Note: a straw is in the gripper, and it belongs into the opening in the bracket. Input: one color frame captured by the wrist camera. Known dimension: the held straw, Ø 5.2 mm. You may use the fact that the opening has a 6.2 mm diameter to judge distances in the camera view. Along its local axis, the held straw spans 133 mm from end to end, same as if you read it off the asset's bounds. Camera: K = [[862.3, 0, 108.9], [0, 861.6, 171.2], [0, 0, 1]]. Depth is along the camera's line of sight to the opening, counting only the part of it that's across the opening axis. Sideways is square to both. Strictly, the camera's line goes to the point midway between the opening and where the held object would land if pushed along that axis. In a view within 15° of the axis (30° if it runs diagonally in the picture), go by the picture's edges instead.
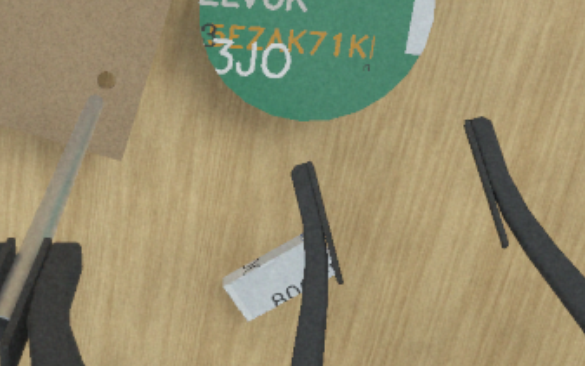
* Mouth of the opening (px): x=106, y=80
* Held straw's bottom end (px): x=95, y=103
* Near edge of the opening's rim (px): x=110, y=72
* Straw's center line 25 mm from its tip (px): x=84, y=127
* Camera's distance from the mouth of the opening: 28.6 cm
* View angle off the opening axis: 15°
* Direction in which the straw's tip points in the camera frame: [0.10, -0.34, 0.94]
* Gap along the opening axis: 28 mm
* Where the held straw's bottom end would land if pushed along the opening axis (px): x=105, y=80

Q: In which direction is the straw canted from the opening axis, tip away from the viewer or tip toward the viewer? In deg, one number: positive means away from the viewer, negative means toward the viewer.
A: 0

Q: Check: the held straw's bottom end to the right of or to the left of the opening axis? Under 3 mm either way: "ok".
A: ok
